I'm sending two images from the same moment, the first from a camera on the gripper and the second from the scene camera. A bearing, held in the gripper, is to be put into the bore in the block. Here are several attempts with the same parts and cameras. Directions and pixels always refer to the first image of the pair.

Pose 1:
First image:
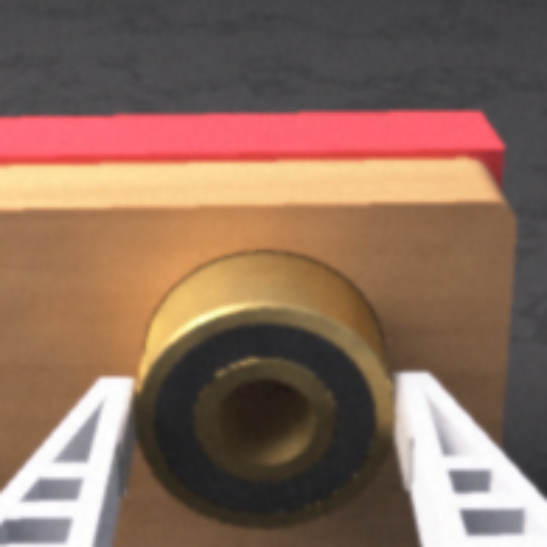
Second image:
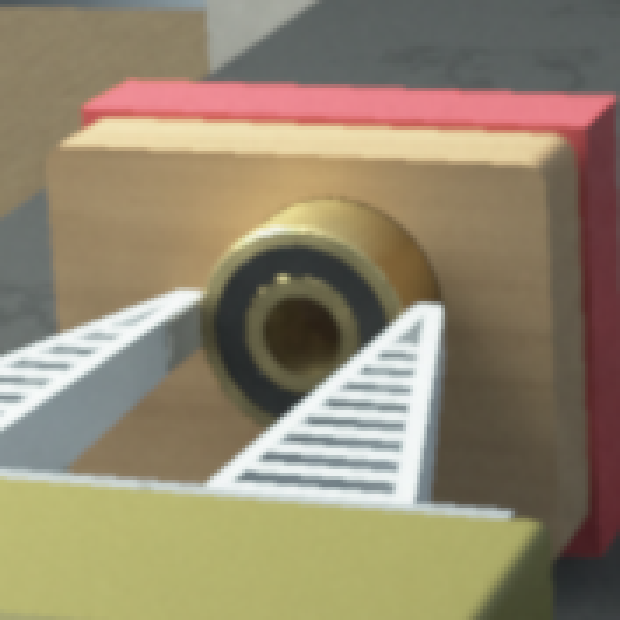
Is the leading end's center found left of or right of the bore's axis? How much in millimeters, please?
0.0 mm
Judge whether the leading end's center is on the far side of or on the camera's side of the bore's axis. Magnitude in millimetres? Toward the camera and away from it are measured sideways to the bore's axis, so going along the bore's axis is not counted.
0.0 mm
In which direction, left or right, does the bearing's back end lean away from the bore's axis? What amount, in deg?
0°
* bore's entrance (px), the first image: [264, 361]

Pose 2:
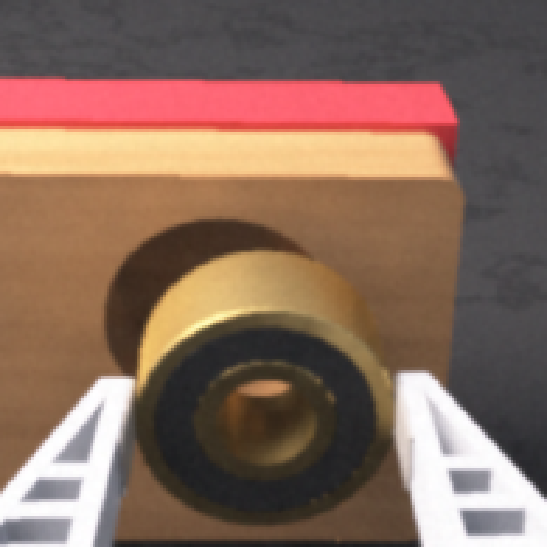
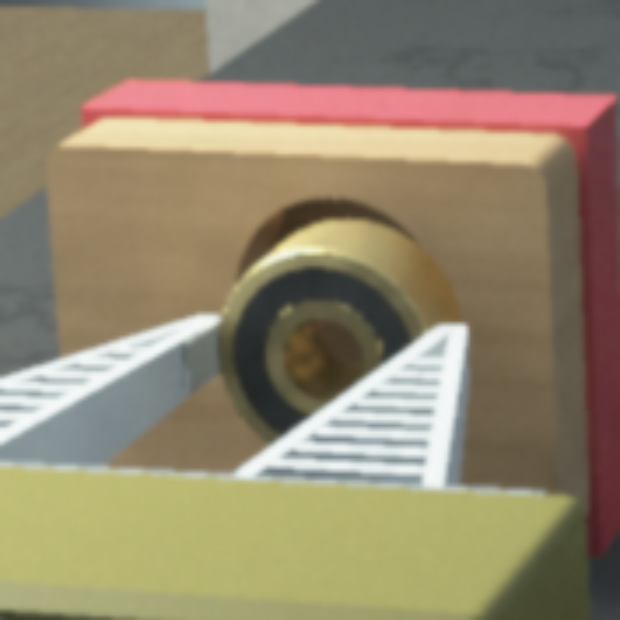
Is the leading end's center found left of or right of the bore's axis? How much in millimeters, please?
right, 7.0 mm
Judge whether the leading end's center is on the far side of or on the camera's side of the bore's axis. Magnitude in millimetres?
far side, 0.5 mm
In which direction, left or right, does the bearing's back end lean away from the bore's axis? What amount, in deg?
right, 2°
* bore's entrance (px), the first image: [220, 323]

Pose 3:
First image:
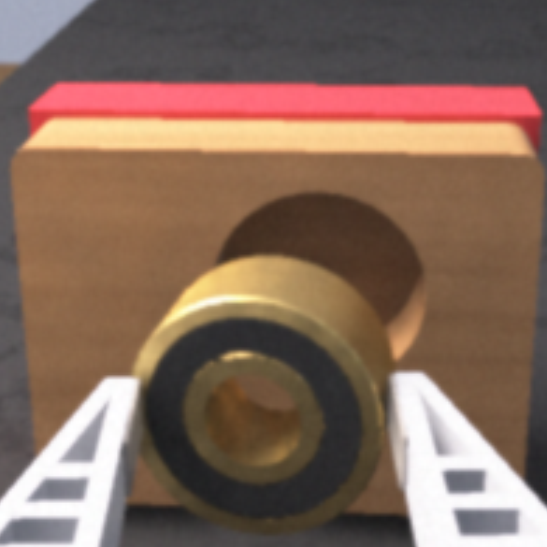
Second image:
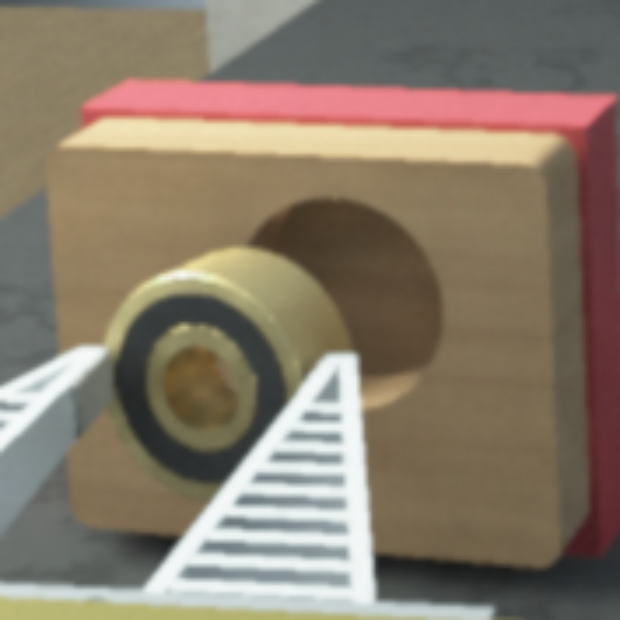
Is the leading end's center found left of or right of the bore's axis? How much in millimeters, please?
left, 5.2 mm
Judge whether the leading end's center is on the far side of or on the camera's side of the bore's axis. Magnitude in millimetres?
far side, 2.4 mm
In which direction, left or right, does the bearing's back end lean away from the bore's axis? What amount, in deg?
left, 8°
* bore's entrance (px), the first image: [318, 293]

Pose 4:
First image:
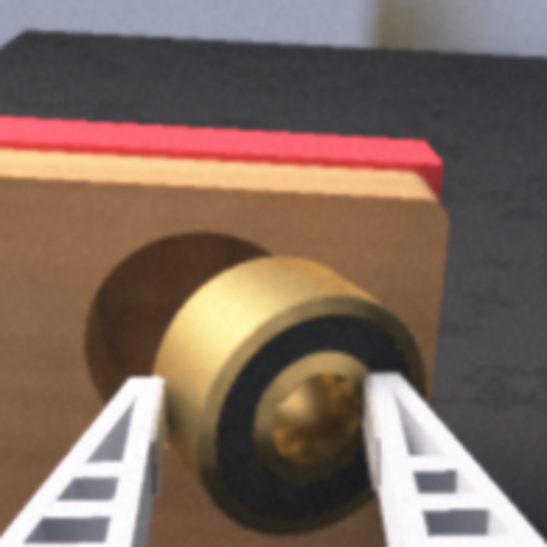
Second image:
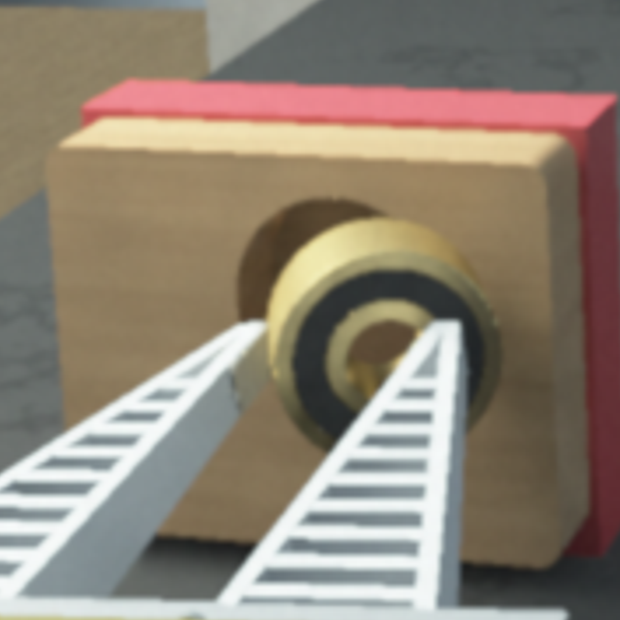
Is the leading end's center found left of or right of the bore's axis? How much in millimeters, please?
right, 10.4 mm
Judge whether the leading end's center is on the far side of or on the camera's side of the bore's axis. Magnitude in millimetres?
far side, 0.8 mm
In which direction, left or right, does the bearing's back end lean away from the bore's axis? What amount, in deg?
right, 25°
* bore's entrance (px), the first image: [202, 344]

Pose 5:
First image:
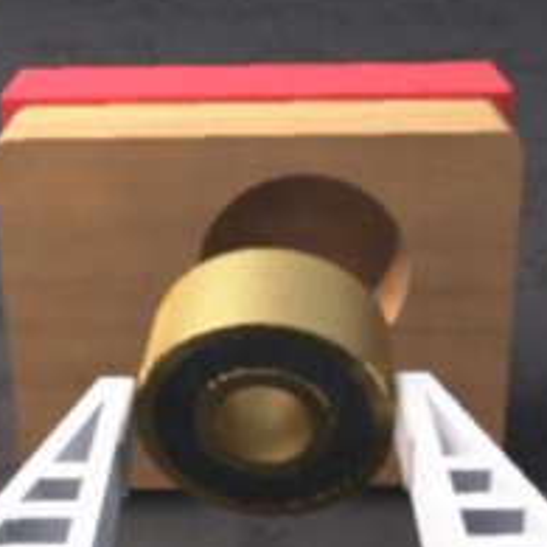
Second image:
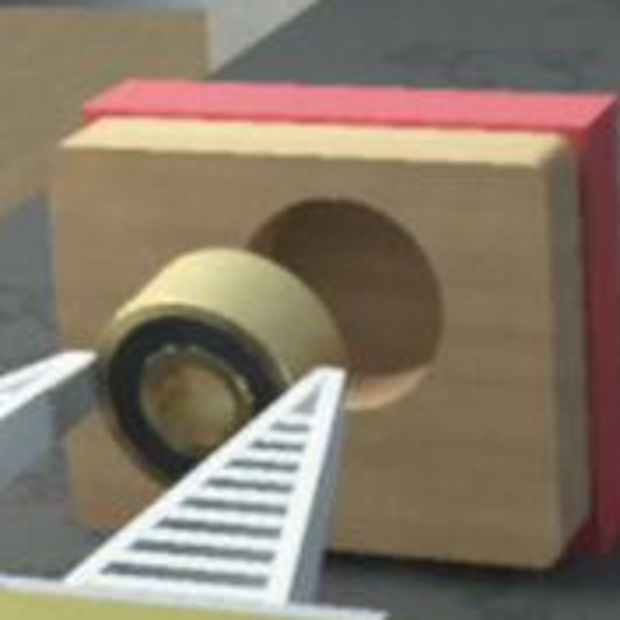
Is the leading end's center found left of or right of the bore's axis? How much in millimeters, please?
left, 6.1 mm
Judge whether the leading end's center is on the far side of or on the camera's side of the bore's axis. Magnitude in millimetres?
camera's side, 0.6 mm
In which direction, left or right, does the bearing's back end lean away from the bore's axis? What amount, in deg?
left, 6°
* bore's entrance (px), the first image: [303, 273]
